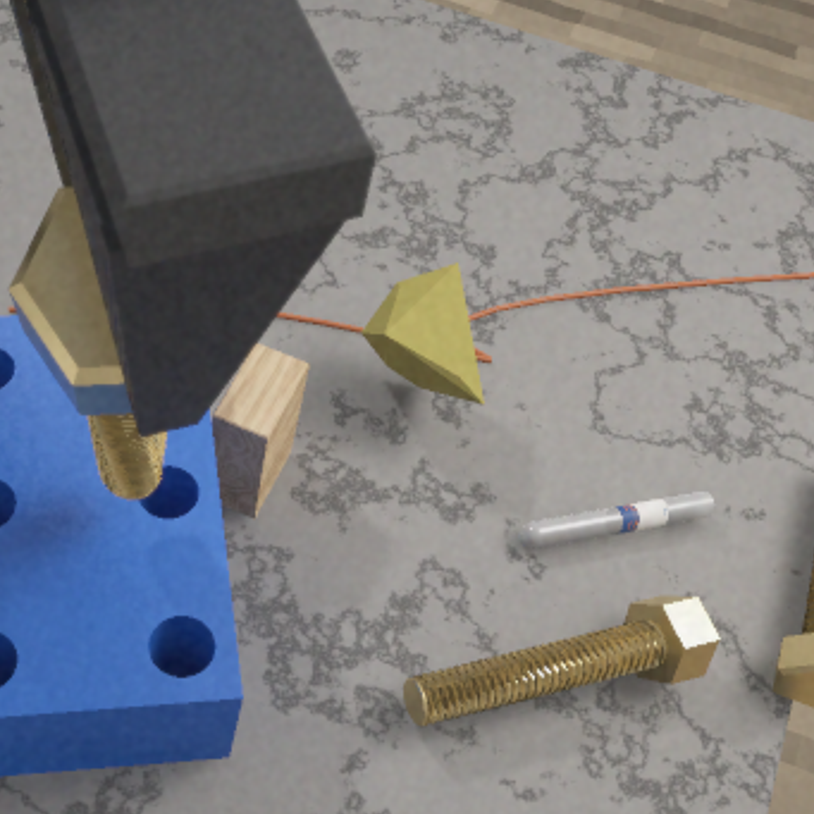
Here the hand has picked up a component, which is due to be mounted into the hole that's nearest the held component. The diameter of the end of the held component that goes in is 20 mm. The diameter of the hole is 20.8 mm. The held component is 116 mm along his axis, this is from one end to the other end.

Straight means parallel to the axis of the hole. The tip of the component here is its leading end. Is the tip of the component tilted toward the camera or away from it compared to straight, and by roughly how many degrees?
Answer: Away from the camera, 22°
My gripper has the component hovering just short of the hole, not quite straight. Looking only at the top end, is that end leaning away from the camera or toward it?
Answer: Toward the camera.
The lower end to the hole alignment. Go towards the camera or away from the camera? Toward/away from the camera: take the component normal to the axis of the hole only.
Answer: Away
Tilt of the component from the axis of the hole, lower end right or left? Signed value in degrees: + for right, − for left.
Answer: -2
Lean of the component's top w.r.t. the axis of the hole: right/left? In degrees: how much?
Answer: Right, 2°
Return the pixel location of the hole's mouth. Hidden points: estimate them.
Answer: [168, 492]
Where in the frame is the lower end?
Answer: [130, 469]
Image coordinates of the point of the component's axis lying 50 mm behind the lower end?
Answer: [128, 416]
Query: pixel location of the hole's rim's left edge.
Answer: [137, 493]
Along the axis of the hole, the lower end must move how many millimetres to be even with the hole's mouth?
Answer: 18 mm
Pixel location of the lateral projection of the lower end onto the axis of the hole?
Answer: [167, 458]
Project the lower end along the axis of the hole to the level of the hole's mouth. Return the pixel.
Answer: [134, 502]
